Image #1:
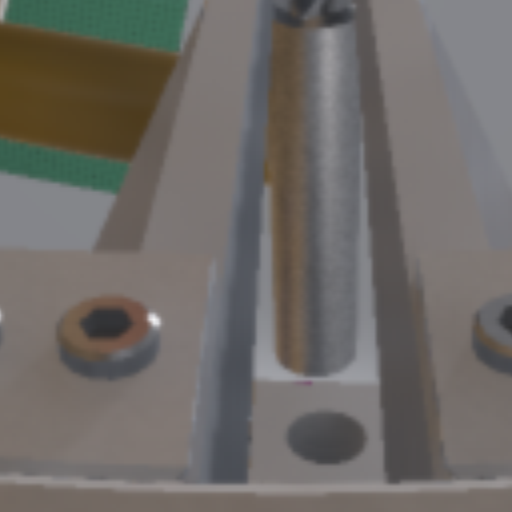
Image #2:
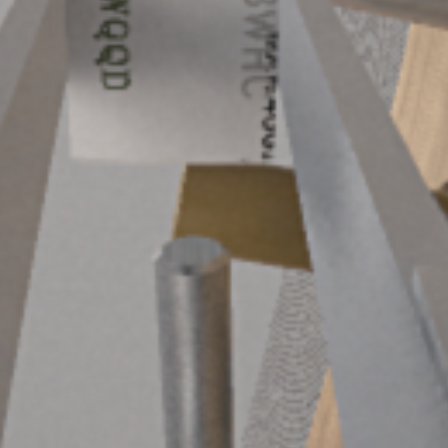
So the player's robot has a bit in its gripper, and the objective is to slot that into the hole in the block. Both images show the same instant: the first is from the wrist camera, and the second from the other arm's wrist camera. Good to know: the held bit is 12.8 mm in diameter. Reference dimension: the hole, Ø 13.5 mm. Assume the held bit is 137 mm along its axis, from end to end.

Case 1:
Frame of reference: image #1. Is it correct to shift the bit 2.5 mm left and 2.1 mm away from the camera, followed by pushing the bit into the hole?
Not yet. That move goes the wrong way. Tilt the bit's back end 2 deg right and 2 deg away from the camera, pivoting on its leading end. Shift the bit 2.5 mm right and 2.1 mm away from the camera. Then slide it straight in.
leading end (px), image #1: (315,356)
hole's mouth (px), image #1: (326,437)
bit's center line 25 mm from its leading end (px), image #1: (315,228)
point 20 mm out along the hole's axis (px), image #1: (332,347)
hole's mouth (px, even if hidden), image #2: (176,136)
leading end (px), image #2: (191,250)
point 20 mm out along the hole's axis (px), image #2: (175,245)
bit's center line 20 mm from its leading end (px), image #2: (195,350)
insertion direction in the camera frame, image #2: [0.00, -0.97, -0.26]
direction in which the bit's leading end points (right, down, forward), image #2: [-0.04, -0.97, -0.22]
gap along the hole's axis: 19.8 mm
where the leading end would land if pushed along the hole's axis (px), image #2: (192,140)
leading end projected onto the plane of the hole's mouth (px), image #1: (311,444)
